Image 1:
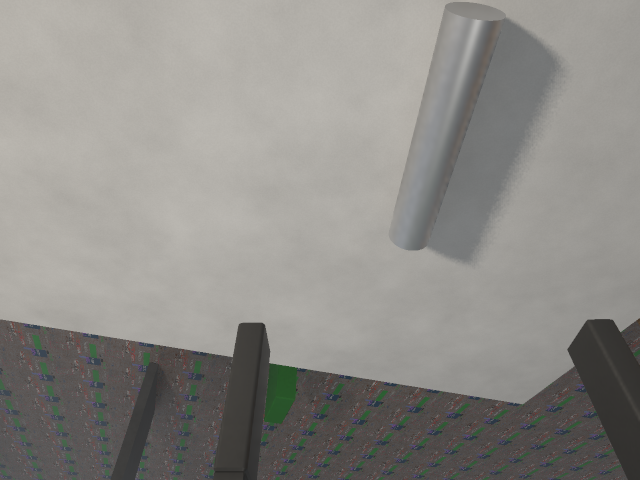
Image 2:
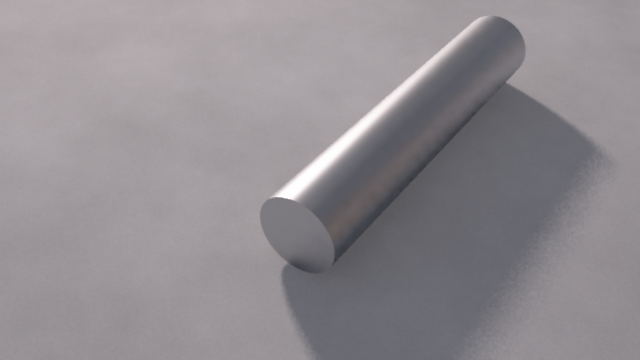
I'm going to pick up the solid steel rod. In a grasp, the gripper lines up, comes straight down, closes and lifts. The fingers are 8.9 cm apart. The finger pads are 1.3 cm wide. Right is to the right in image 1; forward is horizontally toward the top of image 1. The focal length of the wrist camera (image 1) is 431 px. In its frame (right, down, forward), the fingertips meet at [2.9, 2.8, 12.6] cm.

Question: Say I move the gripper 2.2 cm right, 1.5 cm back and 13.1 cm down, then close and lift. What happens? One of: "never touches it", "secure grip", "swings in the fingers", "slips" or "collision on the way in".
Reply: secure grip

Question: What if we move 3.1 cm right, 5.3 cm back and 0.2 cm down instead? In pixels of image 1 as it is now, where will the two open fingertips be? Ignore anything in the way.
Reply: [361, 413] and [598, 412]

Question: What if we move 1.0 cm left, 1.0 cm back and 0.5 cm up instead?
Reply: [236, 370] and [535, 368]

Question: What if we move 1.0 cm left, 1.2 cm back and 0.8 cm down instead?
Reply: [243, 337] and [518, 335]
